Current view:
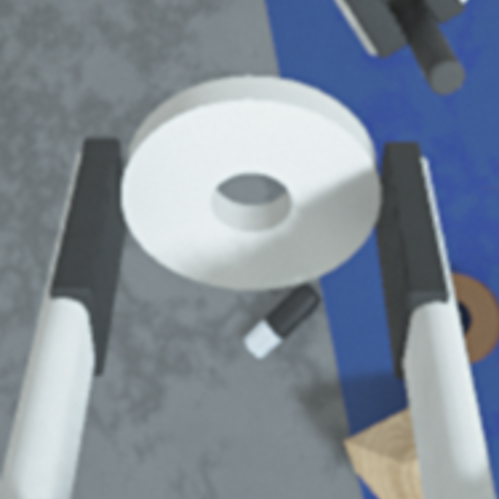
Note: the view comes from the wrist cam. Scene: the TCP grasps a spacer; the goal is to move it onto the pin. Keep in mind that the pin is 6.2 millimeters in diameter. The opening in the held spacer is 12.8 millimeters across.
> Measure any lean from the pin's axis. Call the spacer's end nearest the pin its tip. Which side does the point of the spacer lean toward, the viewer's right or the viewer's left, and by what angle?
The viewer's right, 8°
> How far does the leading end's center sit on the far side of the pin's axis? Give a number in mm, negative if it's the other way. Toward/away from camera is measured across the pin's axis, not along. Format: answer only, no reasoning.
0
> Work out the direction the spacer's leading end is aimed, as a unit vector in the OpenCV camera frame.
[0.00, -0.62, 0.79]
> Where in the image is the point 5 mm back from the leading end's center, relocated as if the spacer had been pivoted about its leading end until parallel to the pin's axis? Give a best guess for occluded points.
(255, 195)
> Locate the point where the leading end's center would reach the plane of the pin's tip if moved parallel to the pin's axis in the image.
(247, 151)
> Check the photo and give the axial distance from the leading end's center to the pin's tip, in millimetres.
7
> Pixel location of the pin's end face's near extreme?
(444, 67)
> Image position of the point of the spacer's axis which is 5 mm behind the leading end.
(251, 198)
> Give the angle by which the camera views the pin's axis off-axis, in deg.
36
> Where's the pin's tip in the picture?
(447, 79)
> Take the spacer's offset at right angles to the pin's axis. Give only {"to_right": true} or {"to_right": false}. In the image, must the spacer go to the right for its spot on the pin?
{"to_right": true}
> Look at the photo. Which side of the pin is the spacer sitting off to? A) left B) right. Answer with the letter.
A
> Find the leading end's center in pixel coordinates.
(251, 176)
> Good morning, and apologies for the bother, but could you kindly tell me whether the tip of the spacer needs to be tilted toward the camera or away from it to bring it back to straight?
Away
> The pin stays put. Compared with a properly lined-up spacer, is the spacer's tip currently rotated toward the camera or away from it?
The tip is rotated 3° toward the camera.
